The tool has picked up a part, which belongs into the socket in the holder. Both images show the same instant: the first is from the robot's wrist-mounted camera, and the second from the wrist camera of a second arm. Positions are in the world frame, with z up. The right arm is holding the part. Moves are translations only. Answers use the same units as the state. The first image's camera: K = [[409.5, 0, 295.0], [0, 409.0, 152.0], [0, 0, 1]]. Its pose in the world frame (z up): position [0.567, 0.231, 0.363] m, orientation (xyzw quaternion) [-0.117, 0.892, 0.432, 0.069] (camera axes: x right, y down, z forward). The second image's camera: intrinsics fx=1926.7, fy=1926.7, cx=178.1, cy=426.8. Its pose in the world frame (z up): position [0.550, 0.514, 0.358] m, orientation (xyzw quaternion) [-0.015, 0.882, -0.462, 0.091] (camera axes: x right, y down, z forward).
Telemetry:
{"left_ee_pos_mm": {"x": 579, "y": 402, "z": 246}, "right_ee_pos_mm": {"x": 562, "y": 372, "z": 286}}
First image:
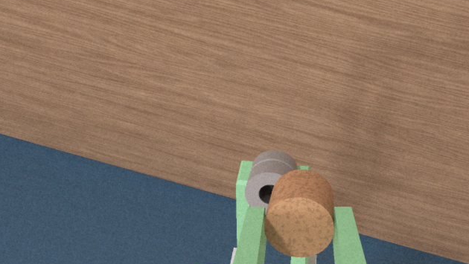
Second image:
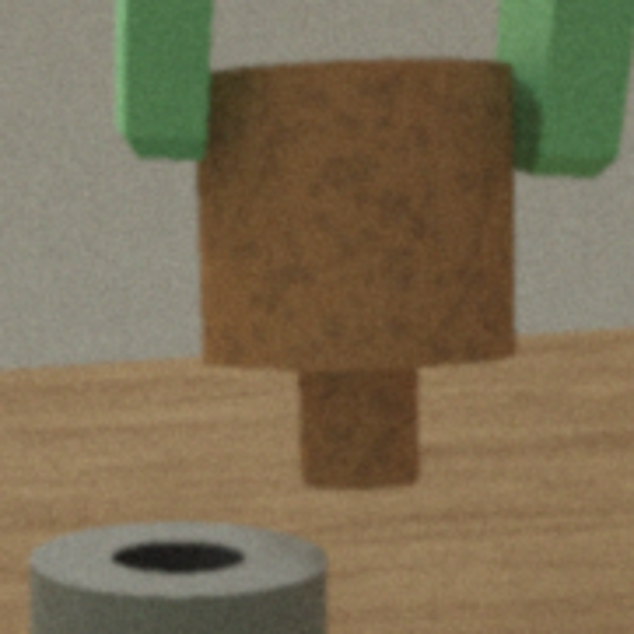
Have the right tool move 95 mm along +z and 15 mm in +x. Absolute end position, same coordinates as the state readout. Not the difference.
{"x": 577, "y": 372, "z": 381}

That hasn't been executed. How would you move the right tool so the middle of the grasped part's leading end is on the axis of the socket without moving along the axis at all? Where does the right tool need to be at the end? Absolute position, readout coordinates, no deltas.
{"x": 576, "y": 382, "z": 292}
